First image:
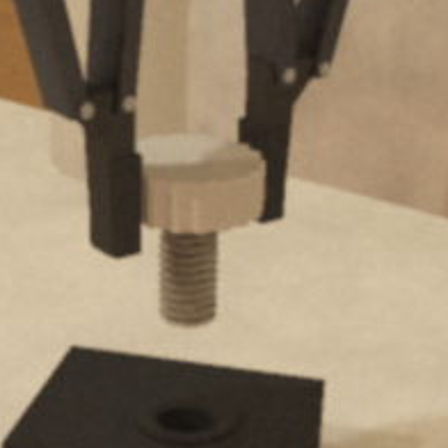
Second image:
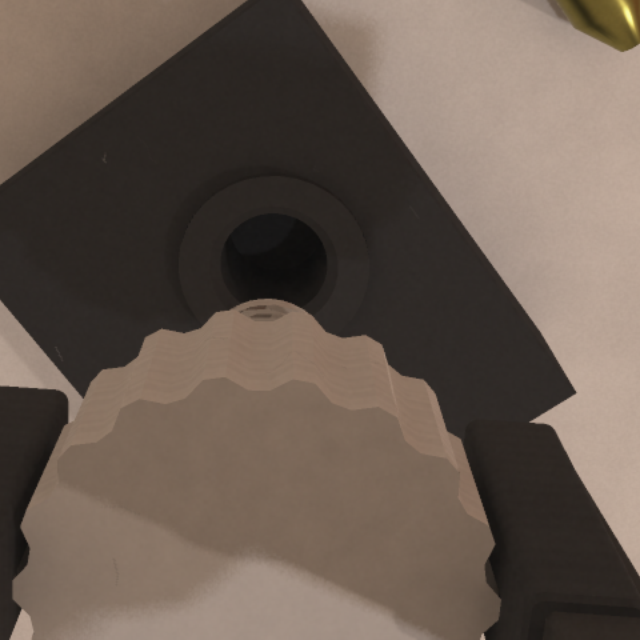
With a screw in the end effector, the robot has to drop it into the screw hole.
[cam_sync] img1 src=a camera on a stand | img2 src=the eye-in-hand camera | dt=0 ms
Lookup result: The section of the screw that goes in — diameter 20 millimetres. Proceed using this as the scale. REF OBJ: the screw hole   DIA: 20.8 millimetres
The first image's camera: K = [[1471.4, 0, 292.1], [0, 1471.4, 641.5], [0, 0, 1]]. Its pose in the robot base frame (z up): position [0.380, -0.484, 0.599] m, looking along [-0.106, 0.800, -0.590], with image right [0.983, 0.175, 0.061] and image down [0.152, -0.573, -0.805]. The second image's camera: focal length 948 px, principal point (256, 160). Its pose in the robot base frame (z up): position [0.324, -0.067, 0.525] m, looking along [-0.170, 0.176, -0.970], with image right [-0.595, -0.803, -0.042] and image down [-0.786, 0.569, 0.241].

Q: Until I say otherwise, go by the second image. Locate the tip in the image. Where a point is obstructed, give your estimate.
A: (267, 355)
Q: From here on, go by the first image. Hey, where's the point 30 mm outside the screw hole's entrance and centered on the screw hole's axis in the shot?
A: (187, 337)
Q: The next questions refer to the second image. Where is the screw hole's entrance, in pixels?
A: (273, 268)
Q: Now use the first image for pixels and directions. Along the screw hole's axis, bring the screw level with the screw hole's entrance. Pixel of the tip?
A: (185, 415)
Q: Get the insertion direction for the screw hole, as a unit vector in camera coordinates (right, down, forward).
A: [-0.06, 0.81, 0.59]
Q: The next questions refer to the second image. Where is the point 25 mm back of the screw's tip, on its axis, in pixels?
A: (263, 442)
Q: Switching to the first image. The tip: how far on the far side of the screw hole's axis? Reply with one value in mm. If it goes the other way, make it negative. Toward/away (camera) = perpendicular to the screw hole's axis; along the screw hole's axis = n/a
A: +0.1
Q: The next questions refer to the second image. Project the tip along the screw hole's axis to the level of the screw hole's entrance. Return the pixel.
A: (273, 269)
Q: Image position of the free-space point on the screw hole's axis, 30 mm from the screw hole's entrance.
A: (269, 333)
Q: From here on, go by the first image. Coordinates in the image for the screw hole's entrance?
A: (185, 416)
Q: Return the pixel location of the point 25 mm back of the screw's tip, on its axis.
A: (188, 245)
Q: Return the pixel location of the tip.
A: (187, 316)
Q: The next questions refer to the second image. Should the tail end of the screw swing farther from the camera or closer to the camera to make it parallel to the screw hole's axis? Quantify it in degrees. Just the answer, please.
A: 0 deg
